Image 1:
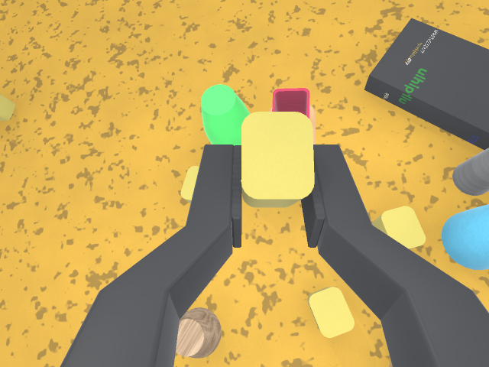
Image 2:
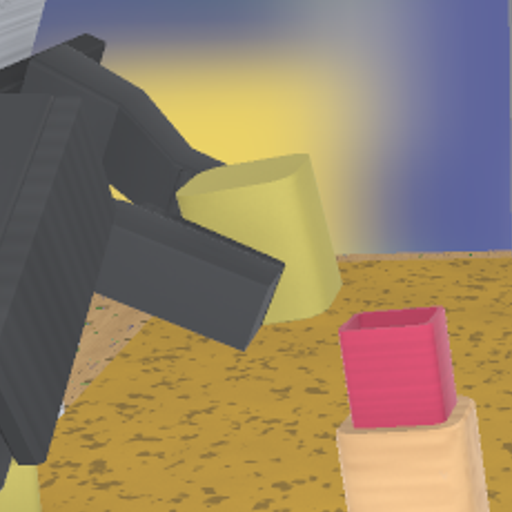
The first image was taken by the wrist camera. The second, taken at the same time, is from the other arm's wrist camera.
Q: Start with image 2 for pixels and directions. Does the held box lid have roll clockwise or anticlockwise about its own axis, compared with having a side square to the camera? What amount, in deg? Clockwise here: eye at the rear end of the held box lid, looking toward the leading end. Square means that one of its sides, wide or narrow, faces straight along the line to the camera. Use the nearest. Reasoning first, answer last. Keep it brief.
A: Across its leading end, its midline runs from x=223, y=313 to x=336, y=297
Square to the camera, that would run from x=220, y=321 to x=337, y=289
So it's rolled about 21° clockwise
So: 21° clockwise
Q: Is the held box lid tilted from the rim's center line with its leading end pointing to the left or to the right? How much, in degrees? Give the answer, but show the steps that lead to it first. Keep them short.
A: Leading end at x=279, y=305
20 mm back along its center line: x=252, y=206
If it were straight, that would be at x=262, y=201
The difference has a component of 10.3 px to the left
At about 5.49 px/mm, that's 10.3 / 5.49 = 1.9 mm
Its rear end leans asin(1.9 / 20) = 5° that way, so its leading end points to the right
So: 5° right
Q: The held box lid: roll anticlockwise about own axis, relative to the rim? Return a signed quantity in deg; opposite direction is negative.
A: 3
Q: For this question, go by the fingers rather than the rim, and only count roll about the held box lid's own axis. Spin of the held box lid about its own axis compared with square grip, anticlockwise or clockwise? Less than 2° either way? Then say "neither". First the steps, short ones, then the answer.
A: Across its leading end, its midline runs from x=223, y=313 to x=336, y=297
Square in the fingers, that would run from x=223, y=313 to x=336, y=297
So it's rolled about 0°
So: neither
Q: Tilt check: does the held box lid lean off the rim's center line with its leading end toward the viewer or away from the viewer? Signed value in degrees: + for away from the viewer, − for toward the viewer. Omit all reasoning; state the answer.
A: 8
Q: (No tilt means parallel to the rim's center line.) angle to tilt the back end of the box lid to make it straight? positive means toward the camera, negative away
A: -8°
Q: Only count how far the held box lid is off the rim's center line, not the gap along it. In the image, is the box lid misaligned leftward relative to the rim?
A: Yes
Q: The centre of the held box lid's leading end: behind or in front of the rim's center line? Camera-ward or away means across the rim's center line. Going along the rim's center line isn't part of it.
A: behind
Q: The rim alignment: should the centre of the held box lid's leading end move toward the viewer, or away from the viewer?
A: toward
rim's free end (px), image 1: x=290, y=111
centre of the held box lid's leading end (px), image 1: x=269, y=173
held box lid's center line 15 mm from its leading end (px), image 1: x=273, y=164
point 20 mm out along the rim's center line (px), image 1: x=289, y=82
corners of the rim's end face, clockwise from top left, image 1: x=272, y=88, x=309, y=87, x=309, y=134, x=271, y=134
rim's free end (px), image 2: x=391, y=318
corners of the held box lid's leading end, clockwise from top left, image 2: x=238, y=294, x=347, y=278, x=325, y=316, x=208, y=333
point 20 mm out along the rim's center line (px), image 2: x=376, y=208
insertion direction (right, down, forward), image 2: [0.13, 0.98, 0.17]
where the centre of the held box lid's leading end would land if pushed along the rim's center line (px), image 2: x=282, y=318
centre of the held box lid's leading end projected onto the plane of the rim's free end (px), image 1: x=270, y=175
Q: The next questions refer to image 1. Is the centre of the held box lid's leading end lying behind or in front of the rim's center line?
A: in front
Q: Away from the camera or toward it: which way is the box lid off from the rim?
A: toward
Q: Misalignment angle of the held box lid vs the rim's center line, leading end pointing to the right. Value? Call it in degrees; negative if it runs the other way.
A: -9
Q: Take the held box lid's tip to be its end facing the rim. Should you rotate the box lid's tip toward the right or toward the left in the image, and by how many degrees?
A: Toward the right, 9°
